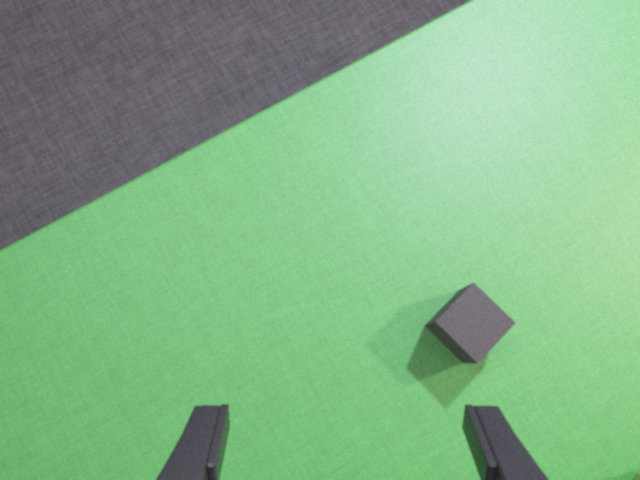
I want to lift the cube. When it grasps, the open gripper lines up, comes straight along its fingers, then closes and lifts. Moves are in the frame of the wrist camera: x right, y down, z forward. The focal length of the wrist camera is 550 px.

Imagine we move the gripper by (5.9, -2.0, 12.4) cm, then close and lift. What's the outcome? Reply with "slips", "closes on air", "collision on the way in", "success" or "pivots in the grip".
slips

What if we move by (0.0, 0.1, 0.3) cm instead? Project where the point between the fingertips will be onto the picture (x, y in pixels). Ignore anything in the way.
(346, 416)

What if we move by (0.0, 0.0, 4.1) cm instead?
(340, 376)

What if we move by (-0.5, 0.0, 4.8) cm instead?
(325, 371)
